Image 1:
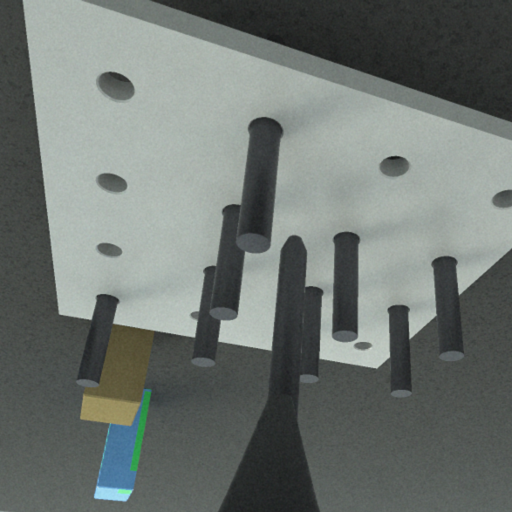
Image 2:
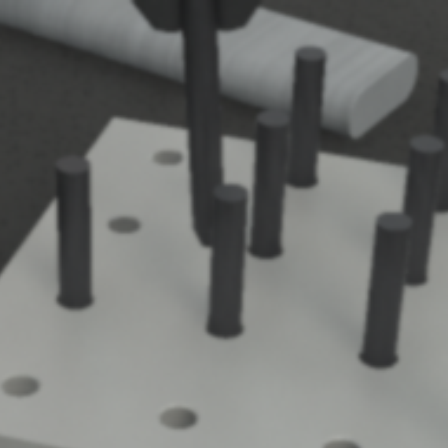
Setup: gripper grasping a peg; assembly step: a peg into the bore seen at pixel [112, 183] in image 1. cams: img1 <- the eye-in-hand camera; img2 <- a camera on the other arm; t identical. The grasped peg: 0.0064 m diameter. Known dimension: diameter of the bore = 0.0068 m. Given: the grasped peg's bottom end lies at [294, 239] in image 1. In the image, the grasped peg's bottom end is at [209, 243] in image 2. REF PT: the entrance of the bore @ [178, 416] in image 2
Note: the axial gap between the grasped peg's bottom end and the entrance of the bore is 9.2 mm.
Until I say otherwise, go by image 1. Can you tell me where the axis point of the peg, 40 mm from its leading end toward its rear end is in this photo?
[283, 390]
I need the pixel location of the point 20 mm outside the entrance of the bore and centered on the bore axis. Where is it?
[93, 254]
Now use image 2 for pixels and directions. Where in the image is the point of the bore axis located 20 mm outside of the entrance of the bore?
[181, 321]
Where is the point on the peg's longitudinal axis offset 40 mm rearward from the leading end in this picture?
[200, 47]
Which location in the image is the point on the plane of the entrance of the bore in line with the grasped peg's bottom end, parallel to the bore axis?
[208, 284]
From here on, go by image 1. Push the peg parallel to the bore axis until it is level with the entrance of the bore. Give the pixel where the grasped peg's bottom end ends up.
[296, 209]
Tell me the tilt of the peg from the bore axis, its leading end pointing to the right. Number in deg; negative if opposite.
1
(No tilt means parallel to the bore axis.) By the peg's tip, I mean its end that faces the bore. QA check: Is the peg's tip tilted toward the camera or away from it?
The tip is tilted 4° away from the camera.
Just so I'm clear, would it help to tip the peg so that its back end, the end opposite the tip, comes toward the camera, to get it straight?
No
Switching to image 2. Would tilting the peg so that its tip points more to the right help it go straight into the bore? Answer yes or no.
no
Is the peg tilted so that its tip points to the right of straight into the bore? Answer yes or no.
yes
